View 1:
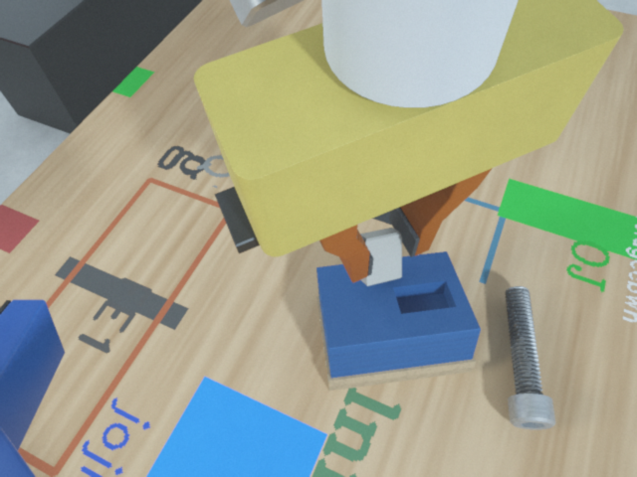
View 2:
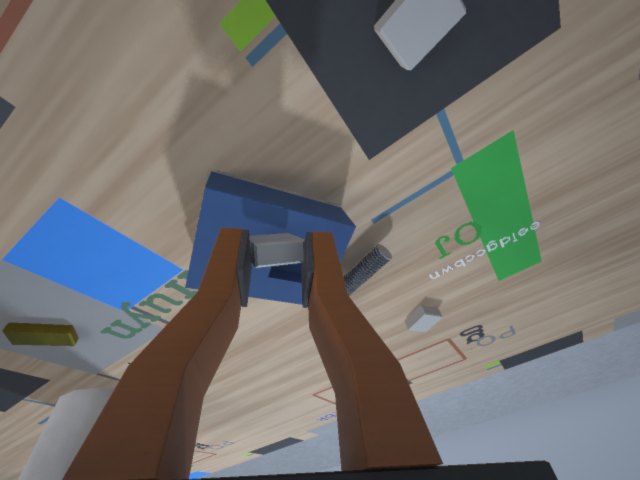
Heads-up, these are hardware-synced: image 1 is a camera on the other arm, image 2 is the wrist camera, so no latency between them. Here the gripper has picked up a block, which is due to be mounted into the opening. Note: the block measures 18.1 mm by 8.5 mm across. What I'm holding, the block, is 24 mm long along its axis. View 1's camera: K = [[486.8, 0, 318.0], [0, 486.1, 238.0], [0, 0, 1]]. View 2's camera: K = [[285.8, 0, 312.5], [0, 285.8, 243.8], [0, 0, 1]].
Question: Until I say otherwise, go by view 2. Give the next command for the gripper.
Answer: Tilt the block's rear end 12 deg to the left and 18 deg away from the viewer, pivoting on its leading end. Roll it 16 deg clockwise, as seen from its rear end. Move the block 11 mm to the right and 18 mm away from the viewer. Then guide it straight in.

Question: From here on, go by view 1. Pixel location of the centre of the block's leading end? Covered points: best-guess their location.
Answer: (380, 279)

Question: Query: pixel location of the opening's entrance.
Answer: (424, 297)

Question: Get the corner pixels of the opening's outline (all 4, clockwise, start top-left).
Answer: (393, 287), (445, 280), (456, 306), (401, 314)

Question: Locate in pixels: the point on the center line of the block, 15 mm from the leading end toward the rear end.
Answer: (379, 250)

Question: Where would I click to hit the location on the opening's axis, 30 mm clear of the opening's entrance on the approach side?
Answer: (430, 251)

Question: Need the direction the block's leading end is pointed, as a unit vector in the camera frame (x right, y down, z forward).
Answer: [0.06, 0.92, 0.38]

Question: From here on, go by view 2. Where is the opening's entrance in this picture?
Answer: (298, 268)

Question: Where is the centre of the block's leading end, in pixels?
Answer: (267, 244)

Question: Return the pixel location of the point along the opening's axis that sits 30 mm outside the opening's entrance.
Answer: (311, 311)

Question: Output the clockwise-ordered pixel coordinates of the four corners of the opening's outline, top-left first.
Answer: (277, 248), (328, 259), (317, 285), (267, 277)

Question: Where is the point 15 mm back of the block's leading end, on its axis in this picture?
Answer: (275, 249)

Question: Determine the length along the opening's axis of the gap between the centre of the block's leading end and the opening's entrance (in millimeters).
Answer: 4 mm

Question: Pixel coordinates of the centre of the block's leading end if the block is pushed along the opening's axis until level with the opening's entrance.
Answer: (267, 240)

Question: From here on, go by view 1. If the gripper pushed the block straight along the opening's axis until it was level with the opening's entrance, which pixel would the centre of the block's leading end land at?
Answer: (380, 284)

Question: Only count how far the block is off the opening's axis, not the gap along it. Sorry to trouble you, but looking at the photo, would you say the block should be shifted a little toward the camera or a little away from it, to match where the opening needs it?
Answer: toward

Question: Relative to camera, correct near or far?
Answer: Near
